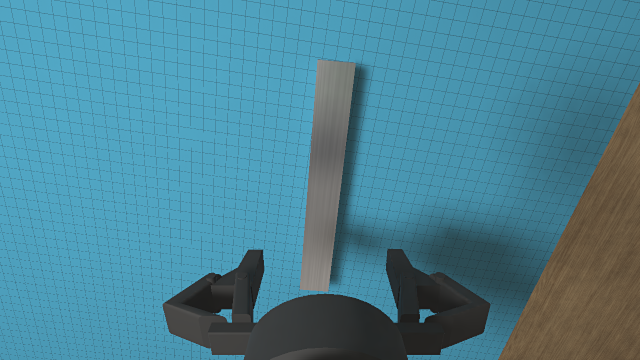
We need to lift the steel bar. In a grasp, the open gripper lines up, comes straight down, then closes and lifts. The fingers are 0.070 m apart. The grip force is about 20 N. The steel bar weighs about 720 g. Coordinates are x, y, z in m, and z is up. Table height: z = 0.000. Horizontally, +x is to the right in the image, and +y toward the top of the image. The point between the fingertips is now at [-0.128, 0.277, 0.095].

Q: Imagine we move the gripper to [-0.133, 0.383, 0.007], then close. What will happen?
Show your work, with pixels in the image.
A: Open fingertips: [267, 57] and [367, 56]
Their height above the table: 0.007 m
Way in: clear.
The fingers overlap it by 0.012 m from their tips.
Width at the pads: 0.025 m
Once gripped, the pads press on it head-on.
Weight: about 720 g
Center of mass: [323, 188], 0.096 m horizontally from the middle of where it's gripped
That's more twist than the pads can resist.
Answer: It swings in the fingers, since they grip too far from its center of mass.

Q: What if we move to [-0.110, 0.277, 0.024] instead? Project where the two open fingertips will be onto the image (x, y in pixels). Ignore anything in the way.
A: [303, 204] and [393, 203]

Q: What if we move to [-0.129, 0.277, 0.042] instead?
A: [275, 215] and [372, 215]
